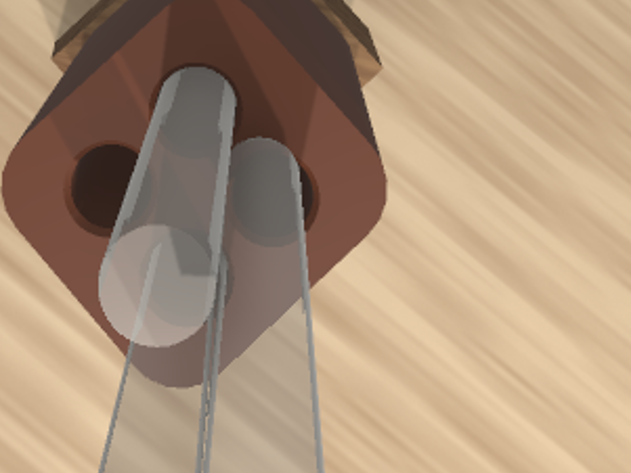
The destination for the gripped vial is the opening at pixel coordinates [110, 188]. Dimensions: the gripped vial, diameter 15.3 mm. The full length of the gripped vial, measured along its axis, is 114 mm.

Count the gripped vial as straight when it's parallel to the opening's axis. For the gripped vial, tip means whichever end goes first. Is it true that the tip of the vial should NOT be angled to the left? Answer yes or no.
yes
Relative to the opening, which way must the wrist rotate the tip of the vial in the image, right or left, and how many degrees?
Right, 1.5 degrees
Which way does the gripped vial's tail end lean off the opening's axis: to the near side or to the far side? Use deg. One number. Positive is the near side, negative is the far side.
-3.8
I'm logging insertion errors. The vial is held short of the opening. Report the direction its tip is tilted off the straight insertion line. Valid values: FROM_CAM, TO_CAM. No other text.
TO_CAM
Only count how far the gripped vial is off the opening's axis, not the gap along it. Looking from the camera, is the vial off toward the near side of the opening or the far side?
Near side
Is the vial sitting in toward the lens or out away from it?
in
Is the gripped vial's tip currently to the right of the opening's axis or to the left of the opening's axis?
right
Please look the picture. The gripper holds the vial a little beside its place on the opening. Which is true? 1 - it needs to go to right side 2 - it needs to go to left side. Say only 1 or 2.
2
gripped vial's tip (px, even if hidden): [259, 174]
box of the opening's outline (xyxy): [69, 146, 151, 231]
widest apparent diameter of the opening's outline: 85 px
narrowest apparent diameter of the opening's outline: 82 px
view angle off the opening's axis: 24.8°
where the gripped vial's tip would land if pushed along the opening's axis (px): [260, 170]
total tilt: 4.1°
